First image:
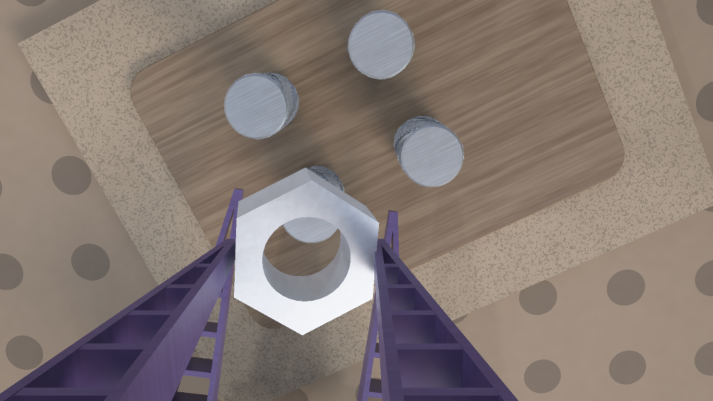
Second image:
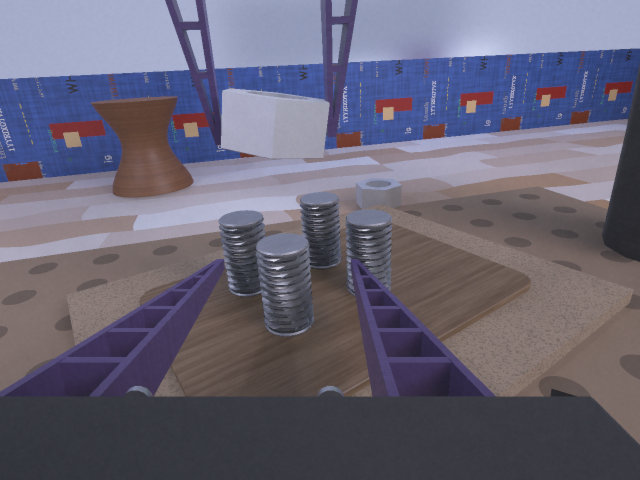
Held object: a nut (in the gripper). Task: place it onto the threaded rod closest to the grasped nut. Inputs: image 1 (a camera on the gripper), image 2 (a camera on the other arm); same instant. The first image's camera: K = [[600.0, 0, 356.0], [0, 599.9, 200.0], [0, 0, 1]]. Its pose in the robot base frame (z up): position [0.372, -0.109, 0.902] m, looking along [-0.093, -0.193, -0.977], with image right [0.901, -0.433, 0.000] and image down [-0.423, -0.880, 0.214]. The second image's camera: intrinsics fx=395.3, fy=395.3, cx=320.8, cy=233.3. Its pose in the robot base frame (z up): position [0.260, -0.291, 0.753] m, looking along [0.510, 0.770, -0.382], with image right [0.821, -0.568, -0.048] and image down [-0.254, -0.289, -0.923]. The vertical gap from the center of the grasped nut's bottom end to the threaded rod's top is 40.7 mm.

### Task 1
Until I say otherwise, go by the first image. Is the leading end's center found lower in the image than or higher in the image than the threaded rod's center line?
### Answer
higher
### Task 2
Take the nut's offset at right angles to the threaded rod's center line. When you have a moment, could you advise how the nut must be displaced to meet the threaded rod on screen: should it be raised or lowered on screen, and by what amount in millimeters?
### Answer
Lowered, 2.1 mm
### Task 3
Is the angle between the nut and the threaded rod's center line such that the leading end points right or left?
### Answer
left
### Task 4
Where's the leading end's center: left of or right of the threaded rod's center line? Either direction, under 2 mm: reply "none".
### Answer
none
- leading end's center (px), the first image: [301, 238]
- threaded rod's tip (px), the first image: [310, 214]
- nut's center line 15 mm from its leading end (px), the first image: [305, 253]
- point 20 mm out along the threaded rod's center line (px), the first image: [306, 228]
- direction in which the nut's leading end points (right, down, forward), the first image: [-0.16, -0.22, 0.96]
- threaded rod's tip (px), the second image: [282, 242]
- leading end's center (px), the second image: [273, 148]
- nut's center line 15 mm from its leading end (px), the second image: [276, 109]
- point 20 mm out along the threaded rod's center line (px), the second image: [277, 199]
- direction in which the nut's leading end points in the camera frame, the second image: [-0.12, 0.92, 0.36]
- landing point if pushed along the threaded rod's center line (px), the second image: [282, 240]
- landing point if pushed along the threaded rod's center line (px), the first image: [311, 208]
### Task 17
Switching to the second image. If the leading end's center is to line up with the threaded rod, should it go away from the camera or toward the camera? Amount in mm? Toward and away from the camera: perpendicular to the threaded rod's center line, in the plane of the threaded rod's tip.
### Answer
toward, 2.1 mm
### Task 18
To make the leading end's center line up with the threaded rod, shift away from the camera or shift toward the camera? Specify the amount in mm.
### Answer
toward, 2.1 mm
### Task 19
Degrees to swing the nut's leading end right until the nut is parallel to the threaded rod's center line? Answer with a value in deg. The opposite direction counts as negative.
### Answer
+9
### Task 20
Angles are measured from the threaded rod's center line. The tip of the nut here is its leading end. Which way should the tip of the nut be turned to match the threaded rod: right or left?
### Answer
Right
